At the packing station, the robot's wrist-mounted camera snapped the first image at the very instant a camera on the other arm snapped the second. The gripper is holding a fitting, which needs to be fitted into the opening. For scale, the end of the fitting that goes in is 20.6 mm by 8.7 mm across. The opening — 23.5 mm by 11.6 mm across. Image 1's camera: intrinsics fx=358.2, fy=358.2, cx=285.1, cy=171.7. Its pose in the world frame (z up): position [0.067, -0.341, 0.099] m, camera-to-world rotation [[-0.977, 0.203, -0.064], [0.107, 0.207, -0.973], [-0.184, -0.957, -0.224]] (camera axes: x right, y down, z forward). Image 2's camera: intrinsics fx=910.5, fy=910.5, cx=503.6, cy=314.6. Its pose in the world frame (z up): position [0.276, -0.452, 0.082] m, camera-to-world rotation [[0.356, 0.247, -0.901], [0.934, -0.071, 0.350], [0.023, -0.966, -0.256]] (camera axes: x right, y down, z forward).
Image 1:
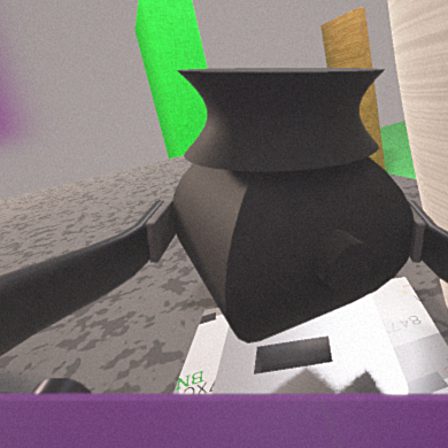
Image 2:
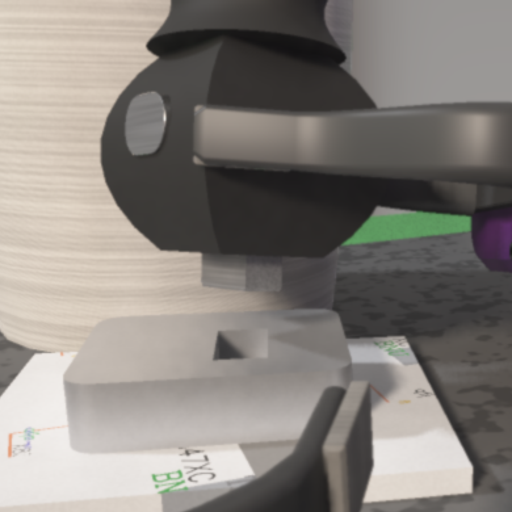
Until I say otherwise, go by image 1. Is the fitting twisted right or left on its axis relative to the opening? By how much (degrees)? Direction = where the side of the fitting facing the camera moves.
Right, 29.6 degrees
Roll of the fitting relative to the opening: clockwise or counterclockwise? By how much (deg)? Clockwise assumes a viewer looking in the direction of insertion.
Counterclockwise, 29.6 degrees
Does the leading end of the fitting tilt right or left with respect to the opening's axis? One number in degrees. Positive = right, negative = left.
-9.9
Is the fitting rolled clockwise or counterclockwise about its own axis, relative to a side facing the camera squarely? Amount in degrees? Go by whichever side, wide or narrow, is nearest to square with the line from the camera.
Counterclockwise, 29.7 degrees
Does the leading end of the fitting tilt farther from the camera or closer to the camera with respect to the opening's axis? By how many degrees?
Farther, 5.6 degrees
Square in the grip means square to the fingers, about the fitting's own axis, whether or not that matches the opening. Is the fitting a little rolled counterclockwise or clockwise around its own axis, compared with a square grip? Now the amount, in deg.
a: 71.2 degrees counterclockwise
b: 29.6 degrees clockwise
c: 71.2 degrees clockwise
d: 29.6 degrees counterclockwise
d
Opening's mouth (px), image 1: (292,353)
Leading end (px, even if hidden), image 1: (285,318)
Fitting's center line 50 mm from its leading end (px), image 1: (285,155)
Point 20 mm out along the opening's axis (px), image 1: (280,296)
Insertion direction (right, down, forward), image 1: [0.18, 0.96, 0.22]
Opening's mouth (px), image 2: (241,343)
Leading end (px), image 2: (240,289)
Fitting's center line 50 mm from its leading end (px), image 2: (246,64)
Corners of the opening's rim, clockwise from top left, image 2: (217,330), (267,328), (268,357), (212,360)
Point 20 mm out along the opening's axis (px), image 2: (237,257)
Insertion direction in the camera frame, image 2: [-0.02, 0.97, 0.26]
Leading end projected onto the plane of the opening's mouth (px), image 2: (243,343)
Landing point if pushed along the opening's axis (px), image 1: (293,354)
